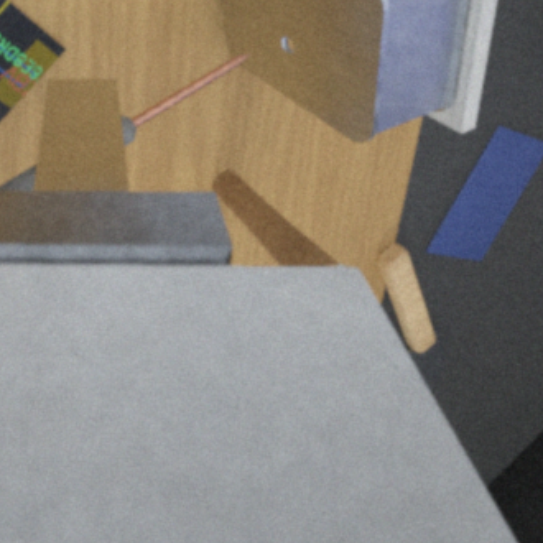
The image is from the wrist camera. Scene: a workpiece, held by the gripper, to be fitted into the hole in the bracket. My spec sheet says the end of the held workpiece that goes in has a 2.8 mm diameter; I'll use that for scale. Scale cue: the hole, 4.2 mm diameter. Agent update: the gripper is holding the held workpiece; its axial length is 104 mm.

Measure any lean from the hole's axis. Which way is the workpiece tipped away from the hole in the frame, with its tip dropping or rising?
rising

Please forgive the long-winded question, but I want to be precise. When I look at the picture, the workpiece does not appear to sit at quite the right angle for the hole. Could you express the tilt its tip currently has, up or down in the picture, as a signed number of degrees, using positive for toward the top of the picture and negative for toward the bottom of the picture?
+13°

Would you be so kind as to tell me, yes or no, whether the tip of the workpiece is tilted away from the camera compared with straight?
No

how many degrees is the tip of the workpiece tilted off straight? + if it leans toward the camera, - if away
+9°

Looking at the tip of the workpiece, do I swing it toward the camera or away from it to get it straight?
Away

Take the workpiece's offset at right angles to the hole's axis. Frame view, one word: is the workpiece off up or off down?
up

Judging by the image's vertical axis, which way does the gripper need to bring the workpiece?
Down

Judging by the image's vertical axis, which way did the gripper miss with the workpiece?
Up
